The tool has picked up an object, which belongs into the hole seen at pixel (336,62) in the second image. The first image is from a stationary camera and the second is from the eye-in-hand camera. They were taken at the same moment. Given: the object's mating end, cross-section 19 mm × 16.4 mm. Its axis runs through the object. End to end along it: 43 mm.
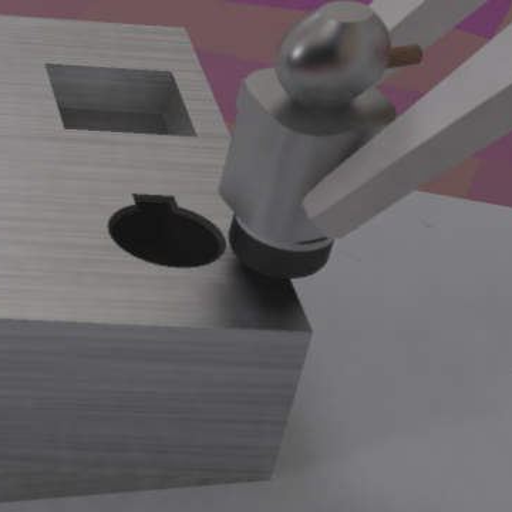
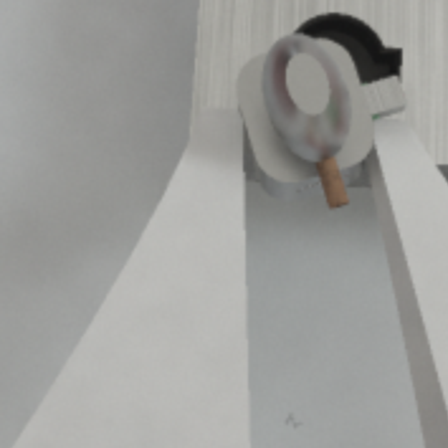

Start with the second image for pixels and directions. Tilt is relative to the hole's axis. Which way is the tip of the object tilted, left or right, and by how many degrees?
Right, 4 degrees
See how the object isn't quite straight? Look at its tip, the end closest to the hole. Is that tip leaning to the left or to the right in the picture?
Right
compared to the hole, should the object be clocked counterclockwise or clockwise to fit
clockwise
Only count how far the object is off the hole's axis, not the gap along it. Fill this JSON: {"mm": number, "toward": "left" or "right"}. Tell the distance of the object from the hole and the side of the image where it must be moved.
{"mm": 6.9, "toward": "right"}
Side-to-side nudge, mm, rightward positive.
6.9 mm
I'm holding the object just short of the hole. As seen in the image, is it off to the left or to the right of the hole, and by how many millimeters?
To the left, 6.9 mm
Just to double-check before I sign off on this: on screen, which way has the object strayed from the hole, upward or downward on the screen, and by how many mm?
Downward, 16.3 mm
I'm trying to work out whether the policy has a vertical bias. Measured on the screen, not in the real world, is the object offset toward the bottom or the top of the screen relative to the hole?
Bottom
